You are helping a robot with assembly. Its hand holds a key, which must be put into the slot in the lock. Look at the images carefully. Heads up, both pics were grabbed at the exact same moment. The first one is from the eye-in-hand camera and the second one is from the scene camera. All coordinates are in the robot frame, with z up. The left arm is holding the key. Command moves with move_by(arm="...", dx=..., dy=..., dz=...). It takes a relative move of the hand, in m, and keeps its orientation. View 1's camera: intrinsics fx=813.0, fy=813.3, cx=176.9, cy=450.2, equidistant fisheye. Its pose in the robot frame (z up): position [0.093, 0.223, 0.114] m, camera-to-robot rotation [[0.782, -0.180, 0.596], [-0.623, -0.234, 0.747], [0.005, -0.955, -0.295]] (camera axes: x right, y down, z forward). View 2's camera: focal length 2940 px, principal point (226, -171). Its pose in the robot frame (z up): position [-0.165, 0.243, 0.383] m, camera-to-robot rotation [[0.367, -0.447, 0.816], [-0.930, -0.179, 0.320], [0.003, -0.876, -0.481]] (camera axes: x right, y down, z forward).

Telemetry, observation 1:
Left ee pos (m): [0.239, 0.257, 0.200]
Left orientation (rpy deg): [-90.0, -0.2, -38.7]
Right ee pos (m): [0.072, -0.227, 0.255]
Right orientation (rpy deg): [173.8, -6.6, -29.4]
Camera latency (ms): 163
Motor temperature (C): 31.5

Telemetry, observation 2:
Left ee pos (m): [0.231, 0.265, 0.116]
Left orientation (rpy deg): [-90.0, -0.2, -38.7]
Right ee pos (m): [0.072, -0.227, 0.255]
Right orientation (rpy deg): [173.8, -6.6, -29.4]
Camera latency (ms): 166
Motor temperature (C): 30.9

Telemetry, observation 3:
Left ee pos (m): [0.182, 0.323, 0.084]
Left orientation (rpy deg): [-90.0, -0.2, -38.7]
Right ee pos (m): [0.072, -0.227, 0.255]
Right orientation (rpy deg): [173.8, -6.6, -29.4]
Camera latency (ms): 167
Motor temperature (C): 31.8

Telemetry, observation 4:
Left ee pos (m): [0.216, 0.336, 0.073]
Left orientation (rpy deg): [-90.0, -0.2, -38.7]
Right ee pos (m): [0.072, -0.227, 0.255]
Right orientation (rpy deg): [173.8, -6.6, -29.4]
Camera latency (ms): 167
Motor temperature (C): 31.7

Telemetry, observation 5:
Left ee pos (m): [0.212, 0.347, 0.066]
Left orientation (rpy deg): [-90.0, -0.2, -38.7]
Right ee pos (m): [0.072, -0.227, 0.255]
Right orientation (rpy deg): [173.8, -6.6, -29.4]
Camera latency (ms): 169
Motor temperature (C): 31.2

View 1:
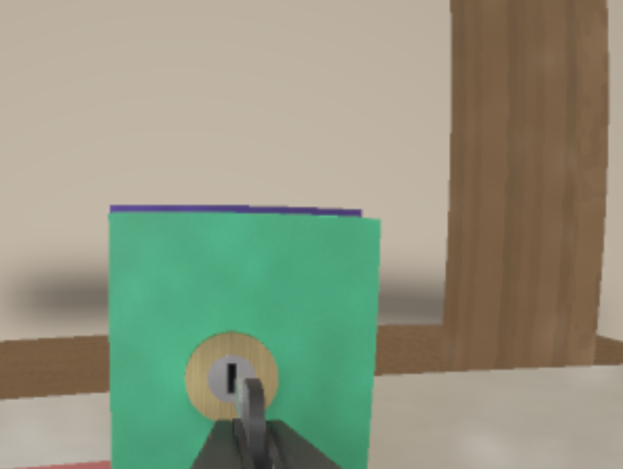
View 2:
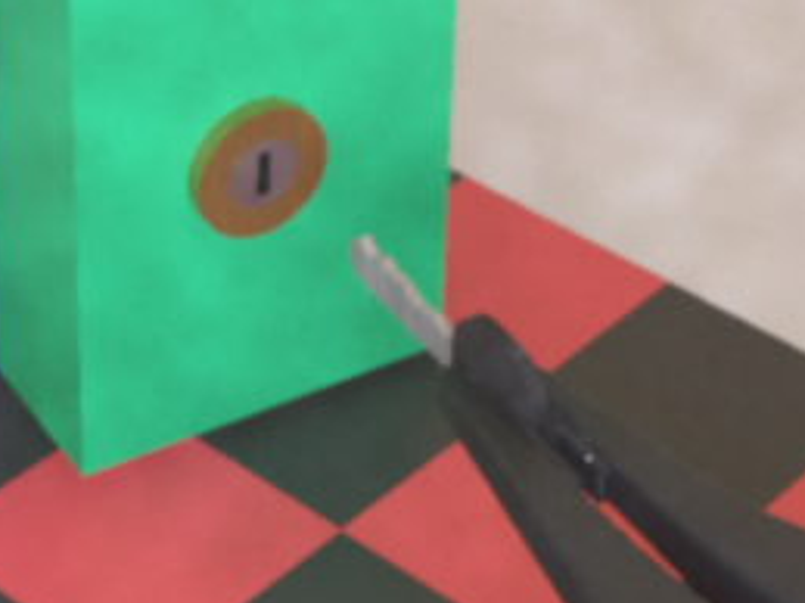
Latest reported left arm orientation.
[-90.0, -0.2, -38.7]
